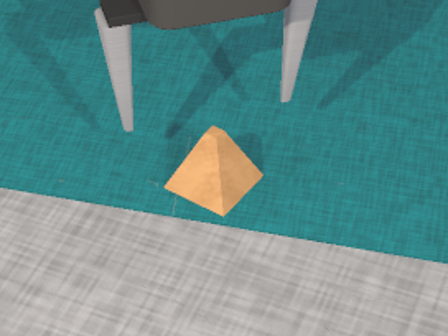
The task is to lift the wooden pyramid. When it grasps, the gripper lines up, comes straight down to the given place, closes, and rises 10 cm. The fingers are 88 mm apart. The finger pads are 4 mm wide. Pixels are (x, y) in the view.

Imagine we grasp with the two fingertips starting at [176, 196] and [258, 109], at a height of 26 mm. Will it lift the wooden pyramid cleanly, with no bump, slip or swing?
Yes
